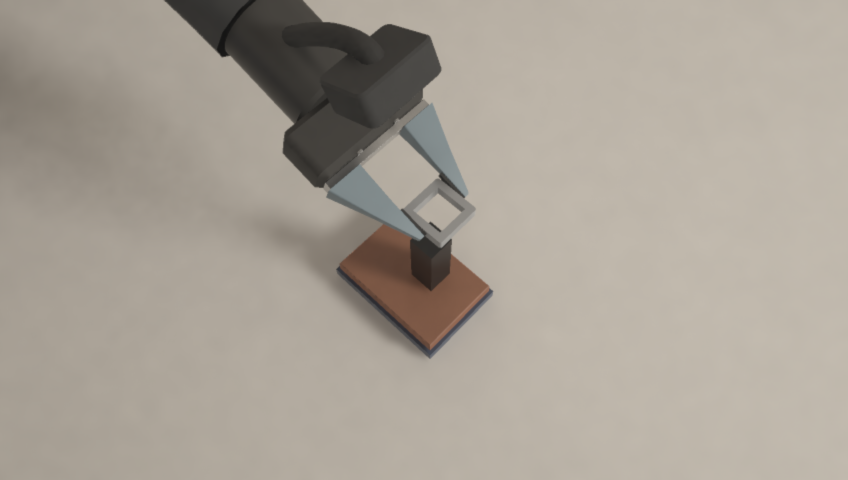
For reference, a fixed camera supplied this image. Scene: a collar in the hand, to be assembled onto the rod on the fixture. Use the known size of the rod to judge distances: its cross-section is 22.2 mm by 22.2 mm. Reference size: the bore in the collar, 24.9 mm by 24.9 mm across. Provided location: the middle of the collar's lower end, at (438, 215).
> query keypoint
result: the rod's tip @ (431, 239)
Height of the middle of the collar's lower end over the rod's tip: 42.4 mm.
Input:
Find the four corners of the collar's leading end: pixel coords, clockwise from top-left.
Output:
(401, 216), (437, 183), (476, 214), (440, 248)
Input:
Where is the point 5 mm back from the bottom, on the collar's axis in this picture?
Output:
(439, 211)
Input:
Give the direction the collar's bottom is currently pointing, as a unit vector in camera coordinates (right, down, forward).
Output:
[0.00, 0.45, 0.89]
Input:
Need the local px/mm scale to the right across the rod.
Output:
1.3
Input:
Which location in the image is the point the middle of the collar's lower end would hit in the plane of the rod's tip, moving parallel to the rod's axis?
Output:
(438, 243)
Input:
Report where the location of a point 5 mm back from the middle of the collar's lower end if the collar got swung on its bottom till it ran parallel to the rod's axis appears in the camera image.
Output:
(439, 211)
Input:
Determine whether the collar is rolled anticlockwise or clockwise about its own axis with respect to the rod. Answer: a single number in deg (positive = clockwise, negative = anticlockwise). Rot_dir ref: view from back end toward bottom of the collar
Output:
0
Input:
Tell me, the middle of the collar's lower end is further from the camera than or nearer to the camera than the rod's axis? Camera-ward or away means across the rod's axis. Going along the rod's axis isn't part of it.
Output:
Nearer
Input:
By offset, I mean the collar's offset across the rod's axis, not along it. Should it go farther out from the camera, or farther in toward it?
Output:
Farther out from the camera, 2.6 mm.
